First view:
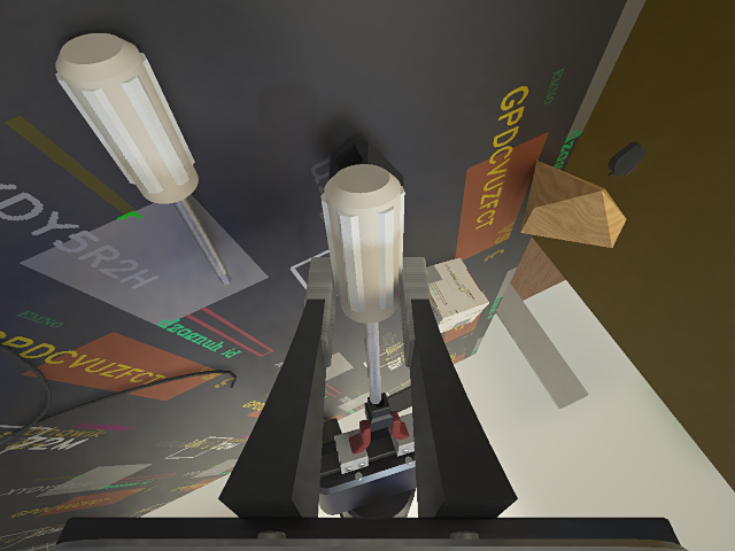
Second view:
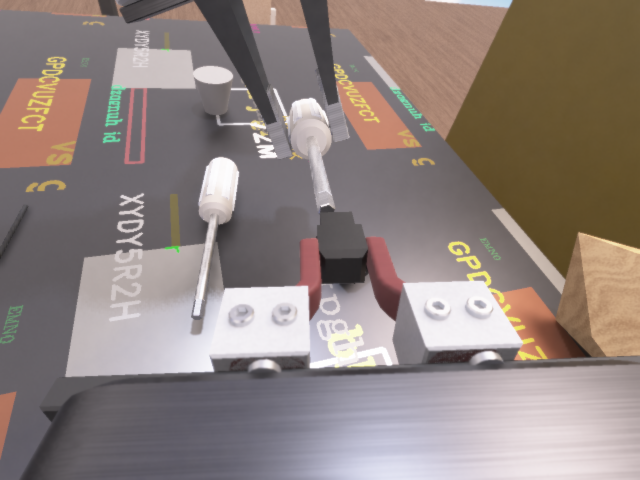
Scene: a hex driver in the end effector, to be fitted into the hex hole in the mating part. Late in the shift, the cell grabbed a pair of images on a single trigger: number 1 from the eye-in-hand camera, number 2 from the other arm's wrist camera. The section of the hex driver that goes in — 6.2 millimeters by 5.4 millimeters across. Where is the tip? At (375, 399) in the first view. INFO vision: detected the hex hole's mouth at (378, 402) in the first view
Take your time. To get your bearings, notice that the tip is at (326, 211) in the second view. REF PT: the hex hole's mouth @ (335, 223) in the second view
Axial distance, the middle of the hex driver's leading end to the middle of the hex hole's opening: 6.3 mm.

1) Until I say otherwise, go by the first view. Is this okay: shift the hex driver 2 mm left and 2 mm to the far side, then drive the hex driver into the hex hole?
Not yet. That move goes the wrong way. Swing the hex driver's back end 3° right, pivoting on its tip. Twist it 16° counterclockwise, as seen from its back end. Move the hex driver 2 mm right and 2 mm to the far side. Then push it straight in.
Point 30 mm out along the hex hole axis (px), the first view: (380, 374)
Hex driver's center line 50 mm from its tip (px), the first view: (372, 345)
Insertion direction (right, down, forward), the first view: [0.00, 0.69, 0.72]
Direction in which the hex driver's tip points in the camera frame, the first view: [0.04, 0.71, 0.70]
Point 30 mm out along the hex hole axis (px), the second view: (328, 183)
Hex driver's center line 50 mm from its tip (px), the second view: (315, 159)
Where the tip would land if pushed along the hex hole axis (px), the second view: (328, 221)
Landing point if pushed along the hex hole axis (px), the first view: (375, 404)
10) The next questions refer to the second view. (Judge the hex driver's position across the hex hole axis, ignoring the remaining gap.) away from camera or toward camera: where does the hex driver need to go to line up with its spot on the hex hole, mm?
away from camera, 1 mm
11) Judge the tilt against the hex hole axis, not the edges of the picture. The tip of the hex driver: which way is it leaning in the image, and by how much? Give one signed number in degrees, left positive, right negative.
-2°
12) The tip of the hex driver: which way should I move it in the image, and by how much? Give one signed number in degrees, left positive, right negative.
2°
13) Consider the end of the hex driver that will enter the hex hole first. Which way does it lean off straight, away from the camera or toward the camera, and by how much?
Toward the camera, 2°
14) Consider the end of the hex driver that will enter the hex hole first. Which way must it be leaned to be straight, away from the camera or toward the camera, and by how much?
Away from the camera, 2°
